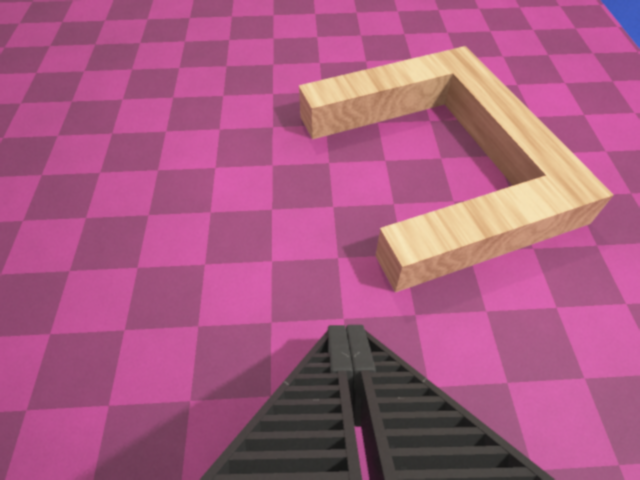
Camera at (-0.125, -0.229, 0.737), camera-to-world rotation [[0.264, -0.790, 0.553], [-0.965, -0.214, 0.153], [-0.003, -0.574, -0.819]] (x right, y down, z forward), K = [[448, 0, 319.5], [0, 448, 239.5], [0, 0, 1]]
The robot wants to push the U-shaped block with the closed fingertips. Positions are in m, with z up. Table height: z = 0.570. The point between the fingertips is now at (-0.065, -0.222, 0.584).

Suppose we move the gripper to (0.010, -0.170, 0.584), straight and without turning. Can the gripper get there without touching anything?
Yes
